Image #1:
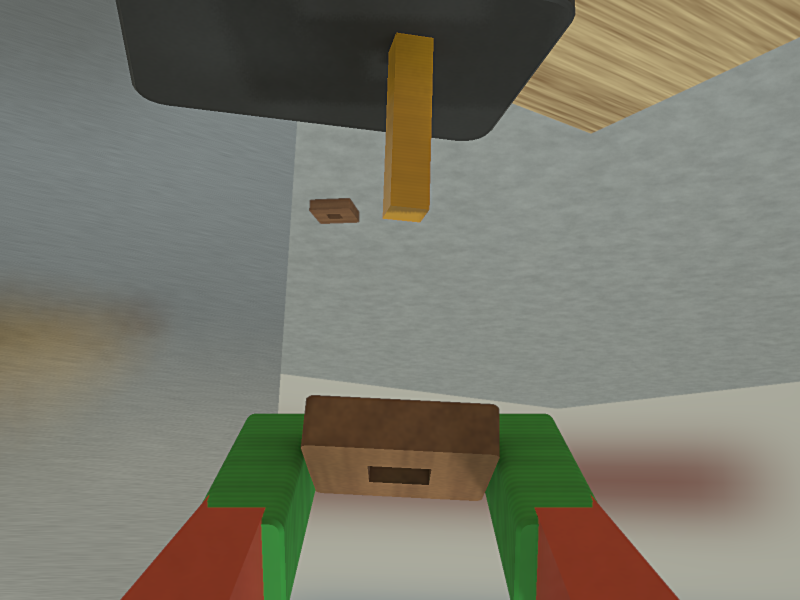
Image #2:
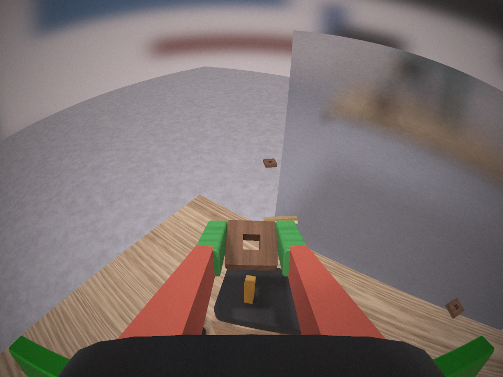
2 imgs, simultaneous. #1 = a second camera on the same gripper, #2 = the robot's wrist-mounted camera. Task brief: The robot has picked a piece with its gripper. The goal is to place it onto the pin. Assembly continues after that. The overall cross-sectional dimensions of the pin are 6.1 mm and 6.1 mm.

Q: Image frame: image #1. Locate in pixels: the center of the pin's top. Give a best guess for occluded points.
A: (405, 214)
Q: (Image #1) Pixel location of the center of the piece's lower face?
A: (401, 428)
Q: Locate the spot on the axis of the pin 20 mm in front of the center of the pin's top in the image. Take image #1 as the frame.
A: (401, 341)
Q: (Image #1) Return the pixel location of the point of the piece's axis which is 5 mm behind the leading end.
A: (399, 462)
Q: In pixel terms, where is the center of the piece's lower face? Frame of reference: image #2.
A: (251, 247)
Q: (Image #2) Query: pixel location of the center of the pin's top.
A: (250, 279)
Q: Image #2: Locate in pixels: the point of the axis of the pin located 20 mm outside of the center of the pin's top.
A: (251, 261)
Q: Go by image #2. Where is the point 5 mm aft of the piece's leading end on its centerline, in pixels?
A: (251, 243)
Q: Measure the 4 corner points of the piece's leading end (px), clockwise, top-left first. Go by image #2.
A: (228, 226), (274, 227), (276, 270), (225, 269)
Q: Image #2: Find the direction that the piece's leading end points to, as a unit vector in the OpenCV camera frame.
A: [-0.05, 0.65, 0.76]
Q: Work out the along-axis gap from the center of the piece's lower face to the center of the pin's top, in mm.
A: 32.8
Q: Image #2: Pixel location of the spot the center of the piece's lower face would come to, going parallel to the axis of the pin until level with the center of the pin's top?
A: (249, 279)
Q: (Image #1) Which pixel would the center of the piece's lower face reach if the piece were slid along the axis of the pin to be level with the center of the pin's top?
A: (407, 214)
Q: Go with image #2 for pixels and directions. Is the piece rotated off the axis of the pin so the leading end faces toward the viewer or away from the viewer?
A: Away
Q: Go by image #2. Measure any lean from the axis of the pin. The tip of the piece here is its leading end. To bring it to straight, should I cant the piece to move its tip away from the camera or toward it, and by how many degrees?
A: Tip toward the camera, 12°
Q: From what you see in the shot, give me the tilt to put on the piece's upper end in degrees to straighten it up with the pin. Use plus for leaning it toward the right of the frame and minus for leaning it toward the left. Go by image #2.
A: -2°
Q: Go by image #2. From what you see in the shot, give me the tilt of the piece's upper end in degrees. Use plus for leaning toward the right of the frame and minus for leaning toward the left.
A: 2°
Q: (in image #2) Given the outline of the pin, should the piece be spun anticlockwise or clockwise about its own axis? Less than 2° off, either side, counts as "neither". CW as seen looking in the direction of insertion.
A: Clockwise
